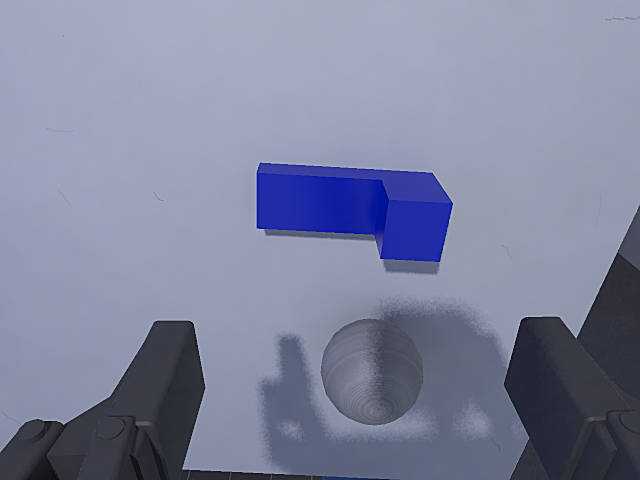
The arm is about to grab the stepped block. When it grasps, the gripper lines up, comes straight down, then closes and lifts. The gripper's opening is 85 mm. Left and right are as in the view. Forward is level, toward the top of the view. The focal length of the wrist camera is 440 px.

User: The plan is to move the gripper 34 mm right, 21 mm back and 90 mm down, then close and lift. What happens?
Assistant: It's held firmly, and lifts cleanly.
